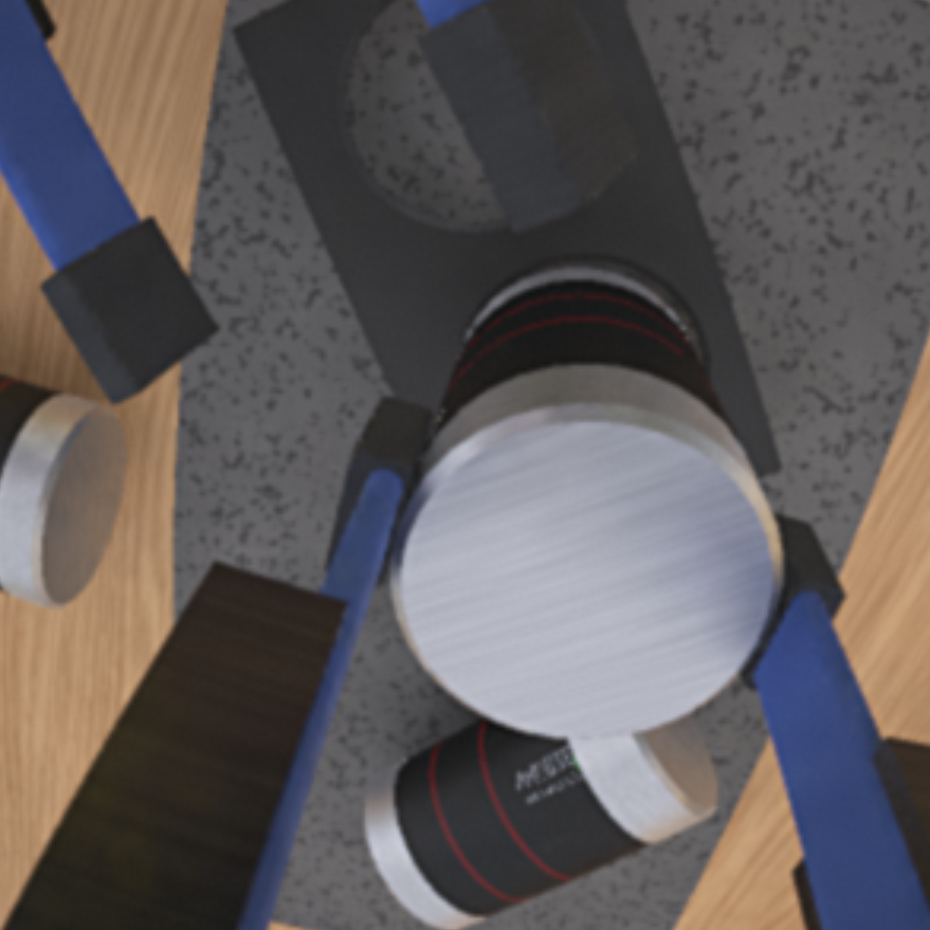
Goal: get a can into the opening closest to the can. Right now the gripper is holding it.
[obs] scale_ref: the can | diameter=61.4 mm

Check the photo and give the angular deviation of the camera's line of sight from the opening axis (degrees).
18.6

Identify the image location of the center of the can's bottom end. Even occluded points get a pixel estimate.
(577, 385)

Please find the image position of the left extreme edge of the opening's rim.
(464, 388)

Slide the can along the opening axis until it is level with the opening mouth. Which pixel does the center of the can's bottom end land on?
(576, 376)

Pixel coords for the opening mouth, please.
(584, 379)

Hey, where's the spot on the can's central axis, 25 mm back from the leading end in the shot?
(578, 420)

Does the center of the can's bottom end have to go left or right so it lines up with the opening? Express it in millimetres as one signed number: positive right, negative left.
2.0

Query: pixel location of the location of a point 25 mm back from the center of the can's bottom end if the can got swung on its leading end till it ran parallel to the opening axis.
(579, 420)

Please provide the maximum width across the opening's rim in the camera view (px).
239

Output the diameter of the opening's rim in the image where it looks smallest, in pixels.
226

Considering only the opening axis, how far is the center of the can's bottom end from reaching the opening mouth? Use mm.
Hard to tell from this far: probably 2 to 27 mm. A closer look would settle it.
